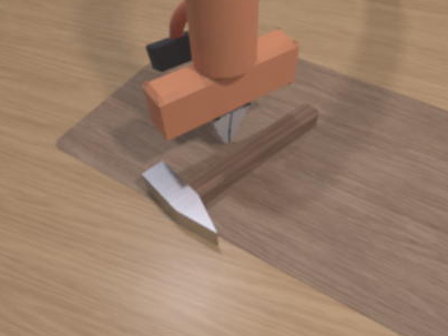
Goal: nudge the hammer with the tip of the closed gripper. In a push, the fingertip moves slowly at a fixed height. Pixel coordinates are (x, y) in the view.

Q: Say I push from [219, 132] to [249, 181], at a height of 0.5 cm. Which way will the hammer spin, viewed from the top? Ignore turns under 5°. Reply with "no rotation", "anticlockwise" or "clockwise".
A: clockwise
